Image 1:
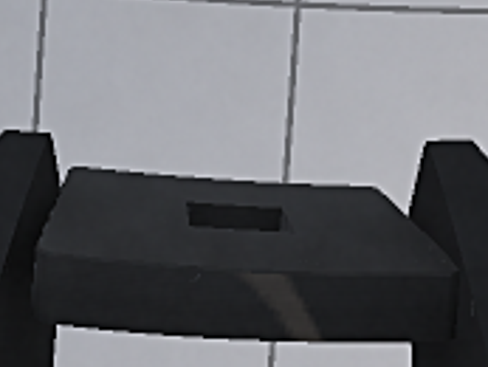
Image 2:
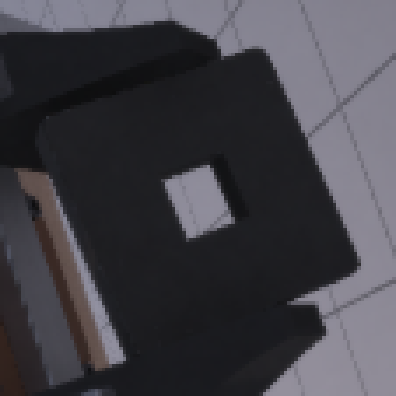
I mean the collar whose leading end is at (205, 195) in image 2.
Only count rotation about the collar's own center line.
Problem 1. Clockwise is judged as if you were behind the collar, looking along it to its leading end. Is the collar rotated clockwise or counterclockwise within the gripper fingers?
clockwise

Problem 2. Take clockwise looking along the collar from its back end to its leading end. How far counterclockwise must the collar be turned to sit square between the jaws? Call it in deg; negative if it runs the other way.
5

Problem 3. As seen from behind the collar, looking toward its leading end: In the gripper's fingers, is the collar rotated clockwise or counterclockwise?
clockwise
